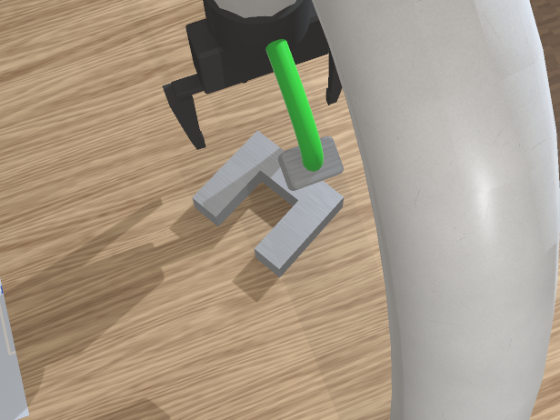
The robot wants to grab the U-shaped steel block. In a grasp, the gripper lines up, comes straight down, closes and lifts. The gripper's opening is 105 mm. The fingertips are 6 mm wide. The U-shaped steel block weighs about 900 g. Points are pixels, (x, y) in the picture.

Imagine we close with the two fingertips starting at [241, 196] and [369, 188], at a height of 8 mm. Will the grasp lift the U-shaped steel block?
No
